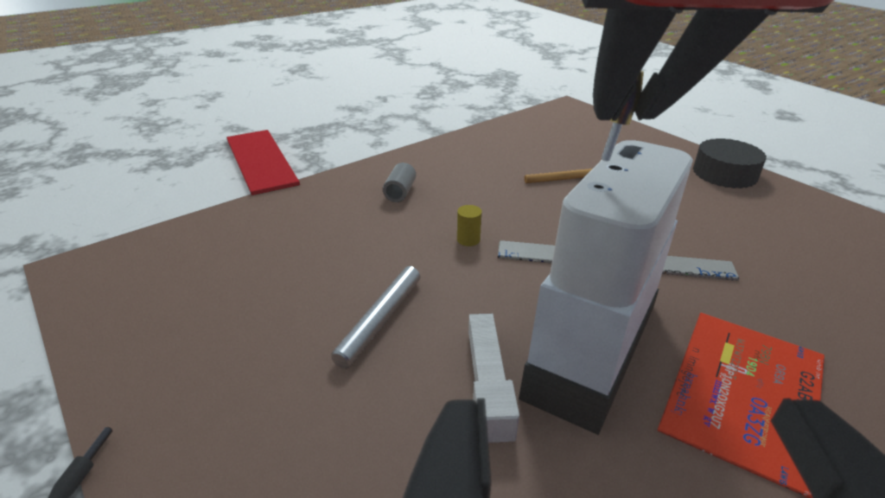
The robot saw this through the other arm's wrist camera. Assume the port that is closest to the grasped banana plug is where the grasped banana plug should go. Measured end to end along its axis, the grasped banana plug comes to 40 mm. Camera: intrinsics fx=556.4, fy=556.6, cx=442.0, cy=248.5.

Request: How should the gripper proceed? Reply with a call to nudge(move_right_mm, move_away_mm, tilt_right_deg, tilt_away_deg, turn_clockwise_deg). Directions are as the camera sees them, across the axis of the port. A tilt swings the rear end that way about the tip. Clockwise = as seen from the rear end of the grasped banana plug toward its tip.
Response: nudge(-0.3, -5.7, -7, -4, 0)
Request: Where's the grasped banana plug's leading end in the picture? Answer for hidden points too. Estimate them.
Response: x=605, y=160
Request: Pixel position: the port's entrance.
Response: x=598, y=186
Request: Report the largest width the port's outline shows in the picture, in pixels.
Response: 10 px
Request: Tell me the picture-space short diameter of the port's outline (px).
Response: 4 px
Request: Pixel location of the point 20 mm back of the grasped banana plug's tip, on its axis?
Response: x=620, y=116
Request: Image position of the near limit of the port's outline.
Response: x=598, y=188
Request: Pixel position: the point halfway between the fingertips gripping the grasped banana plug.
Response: x=623, y=114
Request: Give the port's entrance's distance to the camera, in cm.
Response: 25.9 cm
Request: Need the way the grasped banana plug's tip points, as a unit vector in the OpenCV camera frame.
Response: [-0.18, 0.86, 0.48]
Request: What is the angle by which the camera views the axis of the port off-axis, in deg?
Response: 67°
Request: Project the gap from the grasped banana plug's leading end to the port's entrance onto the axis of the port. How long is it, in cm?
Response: 1.1 cm
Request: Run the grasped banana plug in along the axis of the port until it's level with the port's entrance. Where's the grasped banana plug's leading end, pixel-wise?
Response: x=600, y=182
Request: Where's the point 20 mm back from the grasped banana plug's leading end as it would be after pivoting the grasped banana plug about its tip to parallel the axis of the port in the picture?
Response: x=614, y=116
